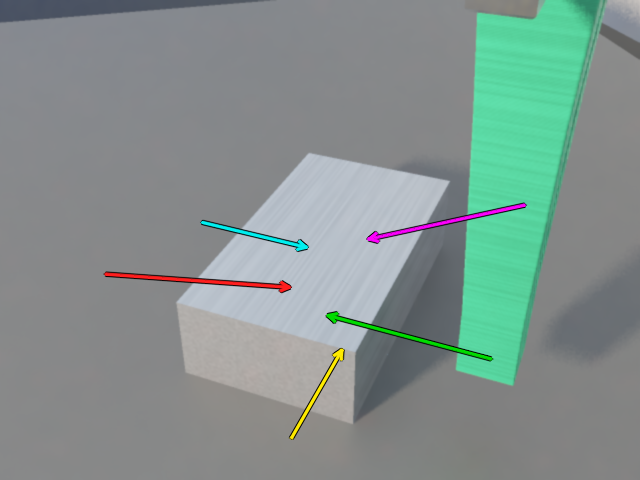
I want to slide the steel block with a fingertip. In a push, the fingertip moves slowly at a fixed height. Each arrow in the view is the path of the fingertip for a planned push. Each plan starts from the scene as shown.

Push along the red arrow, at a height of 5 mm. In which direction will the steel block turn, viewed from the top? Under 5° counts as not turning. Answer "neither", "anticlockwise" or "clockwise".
neither

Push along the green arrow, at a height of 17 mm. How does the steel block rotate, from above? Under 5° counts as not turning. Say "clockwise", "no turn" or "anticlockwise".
clockwise
